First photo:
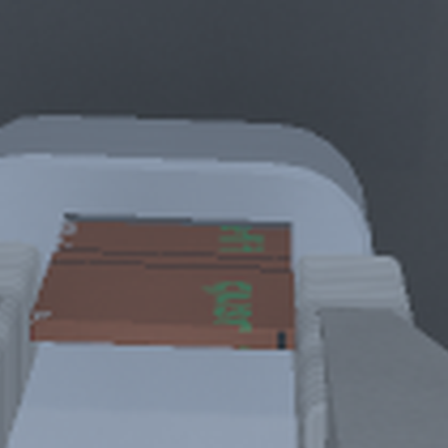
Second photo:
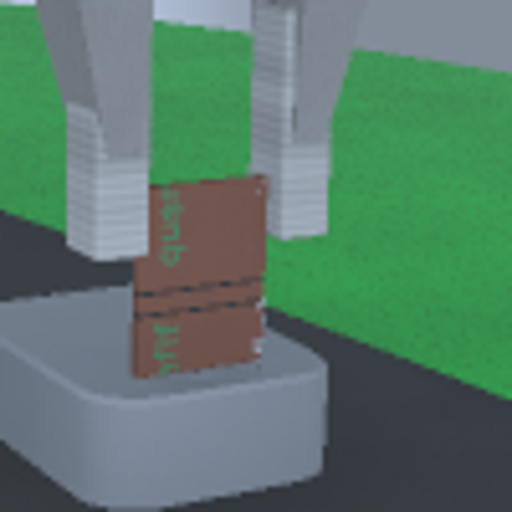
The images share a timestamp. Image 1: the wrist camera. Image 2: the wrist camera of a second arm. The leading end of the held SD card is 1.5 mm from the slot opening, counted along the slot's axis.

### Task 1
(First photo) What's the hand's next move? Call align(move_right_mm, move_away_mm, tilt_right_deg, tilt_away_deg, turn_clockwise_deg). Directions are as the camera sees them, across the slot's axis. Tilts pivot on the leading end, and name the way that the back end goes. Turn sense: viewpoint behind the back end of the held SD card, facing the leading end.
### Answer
align(0.0, 0.0, 0, 0, 0)

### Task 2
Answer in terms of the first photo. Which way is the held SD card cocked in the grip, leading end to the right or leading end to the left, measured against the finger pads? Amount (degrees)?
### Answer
0°

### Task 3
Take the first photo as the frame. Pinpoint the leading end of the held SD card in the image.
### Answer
(177, 233)

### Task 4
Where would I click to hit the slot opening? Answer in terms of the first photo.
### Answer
(177, 229)

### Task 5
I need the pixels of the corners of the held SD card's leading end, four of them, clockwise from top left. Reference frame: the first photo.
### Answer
(64, 220), (290, 228), (290, 247), (63, 239)

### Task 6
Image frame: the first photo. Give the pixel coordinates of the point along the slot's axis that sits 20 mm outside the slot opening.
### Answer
(169, 288)

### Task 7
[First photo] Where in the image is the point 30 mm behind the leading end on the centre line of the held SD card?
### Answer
(163, 328)

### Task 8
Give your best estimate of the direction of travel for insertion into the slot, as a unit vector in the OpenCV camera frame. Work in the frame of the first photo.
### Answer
[-0.01, -0.29, 0.96]

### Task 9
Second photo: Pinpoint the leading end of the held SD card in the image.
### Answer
(197, 368)

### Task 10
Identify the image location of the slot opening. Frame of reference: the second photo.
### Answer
(197, 376)

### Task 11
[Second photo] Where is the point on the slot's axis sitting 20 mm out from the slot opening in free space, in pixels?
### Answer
(200, 261)

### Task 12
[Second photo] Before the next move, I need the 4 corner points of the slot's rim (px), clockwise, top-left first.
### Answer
(128, 384), (255, 364), (263, 369), (136, 389)

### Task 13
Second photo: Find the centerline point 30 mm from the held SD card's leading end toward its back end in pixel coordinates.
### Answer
(201, 193)

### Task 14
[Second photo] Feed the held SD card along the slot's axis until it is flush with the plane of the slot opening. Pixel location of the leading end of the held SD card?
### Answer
(197, 376)

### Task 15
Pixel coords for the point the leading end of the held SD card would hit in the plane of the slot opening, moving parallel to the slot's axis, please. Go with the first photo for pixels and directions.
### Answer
(177, 229)
